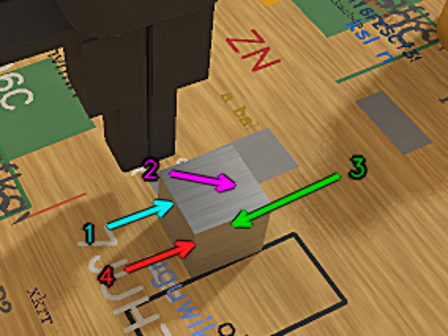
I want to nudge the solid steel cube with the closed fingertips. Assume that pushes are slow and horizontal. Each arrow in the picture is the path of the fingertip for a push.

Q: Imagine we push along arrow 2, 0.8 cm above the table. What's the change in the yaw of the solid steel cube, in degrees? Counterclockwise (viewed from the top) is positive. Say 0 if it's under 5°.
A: -19
